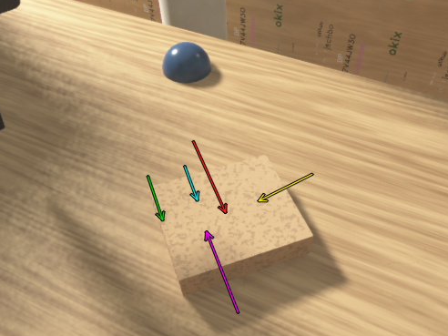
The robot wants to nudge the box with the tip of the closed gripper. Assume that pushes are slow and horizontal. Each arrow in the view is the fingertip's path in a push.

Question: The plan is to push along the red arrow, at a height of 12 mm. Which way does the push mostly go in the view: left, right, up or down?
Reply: down

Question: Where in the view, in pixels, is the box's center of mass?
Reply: (227, 219)

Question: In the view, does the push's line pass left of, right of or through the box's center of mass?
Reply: Through it

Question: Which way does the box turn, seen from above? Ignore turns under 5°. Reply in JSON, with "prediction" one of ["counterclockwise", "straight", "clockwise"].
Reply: {"prediction": "straight"}
